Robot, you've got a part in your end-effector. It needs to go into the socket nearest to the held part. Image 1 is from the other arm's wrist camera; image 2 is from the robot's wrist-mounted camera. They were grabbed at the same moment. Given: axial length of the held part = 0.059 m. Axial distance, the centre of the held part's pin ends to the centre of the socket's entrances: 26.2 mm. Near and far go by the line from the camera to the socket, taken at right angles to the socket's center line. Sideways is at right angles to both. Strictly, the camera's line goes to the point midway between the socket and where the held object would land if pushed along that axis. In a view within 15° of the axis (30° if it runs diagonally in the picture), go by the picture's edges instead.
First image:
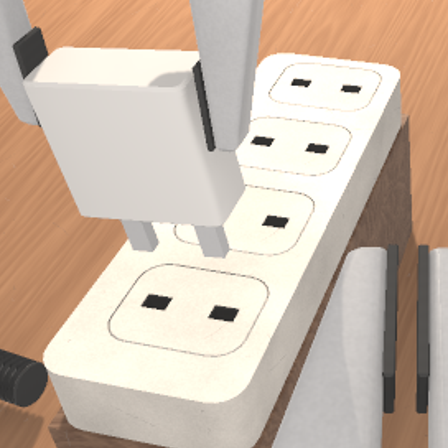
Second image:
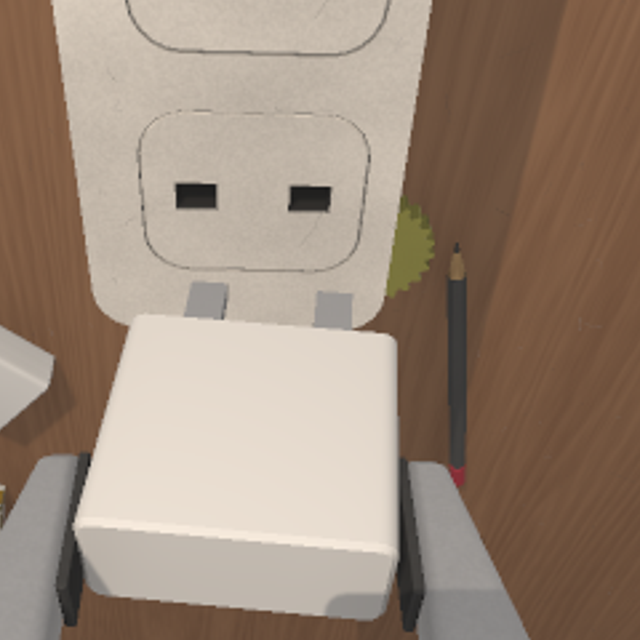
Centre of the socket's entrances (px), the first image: (190, 307)
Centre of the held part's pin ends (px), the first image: (181, 250)
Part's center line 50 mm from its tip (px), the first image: (126, 98)
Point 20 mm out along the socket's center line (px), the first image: (178, 258)
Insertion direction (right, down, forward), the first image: [-0.01, 0.76, 0.65]
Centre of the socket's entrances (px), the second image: (253, 197)
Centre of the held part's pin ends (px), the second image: (271, 294)
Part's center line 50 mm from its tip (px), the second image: (241, 521)
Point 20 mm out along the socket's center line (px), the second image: (252, 259)
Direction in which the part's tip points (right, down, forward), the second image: [0.09, -0.75, 0.65]
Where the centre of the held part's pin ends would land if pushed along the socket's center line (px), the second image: (270, 211)
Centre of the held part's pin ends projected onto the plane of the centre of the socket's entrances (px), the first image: (197, 316)
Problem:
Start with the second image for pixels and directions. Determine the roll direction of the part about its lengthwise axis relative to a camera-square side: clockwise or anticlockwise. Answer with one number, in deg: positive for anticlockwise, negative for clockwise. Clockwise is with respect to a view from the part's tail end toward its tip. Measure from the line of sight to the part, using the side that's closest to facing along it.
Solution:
4
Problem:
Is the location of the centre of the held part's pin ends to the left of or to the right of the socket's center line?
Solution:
Right
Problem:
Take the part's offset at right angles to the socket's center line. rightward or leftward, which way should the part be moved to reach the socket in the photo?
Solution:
leftward
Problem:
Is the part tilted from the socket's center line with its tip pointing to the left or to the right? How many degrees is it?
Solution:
Right, 5°
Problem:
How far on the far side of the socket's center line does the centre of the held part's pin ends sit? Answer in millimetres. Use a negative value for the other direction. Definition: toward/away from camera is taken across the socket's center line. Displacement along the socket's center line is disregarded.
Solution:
3.0
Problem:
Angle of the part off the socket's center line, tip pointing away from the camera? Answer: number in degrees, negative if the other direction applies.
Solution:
-1
